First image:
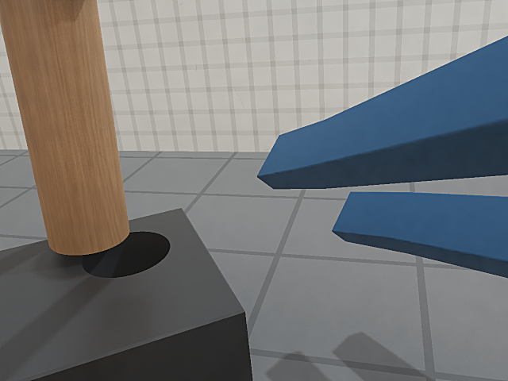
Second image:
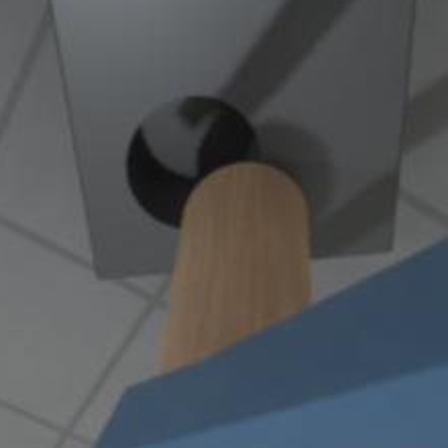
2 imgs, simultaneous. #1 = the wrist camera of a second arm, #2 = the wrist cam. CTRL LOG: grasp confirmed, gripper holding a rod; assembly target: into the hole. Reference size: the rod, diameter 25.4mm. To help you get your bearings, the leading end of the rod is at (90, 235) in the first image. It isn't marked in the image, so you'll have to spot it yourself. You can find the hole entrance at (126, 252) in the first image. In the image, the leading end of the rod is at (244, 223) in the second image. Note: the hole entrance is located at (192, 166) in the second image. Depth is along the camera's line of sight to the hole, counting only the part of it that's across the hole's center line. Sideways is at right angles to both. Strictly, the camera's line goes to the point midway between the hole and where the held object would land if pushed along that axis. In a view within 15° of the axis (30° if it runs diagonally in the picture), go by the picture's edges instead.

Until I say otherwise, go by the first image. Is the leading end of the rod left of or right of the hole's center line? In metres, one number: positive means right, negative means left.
-0.0097

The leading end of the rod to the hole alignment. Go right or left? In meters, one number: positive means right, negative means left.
+0.0097

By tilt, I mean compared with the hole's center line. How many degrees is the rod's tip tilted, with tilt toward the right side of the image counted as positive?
-4°

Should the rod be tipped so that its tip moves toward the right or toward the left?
Its tip should move toward the right.

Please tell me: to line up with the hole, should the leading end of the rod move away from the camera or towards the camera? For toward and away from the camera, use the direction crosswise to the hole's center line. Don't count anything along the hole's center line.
towards

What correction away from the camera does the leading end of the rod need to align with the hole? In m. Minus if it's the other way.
-0.0120
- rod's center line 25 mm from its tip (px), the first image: (77, 163)
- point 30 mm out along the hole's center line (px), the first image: (106, 164)
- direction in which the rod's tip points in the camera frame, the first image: [0.03, 0.92, 0.38]
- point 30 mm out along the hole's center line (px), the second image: (191, 235)
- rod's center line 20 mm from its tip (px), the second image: (241, 272)
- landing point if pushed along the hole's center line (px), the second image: (243, 216)
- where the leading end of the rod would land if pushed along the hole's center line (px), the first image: (92, 243)

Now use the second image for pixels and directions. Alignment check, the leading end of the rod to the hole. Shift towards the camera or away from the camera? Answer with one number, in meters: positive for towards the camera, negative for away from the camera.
+0.0116

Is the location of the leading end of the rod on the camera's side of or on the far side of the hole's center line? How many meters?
0.0116 m to the far side
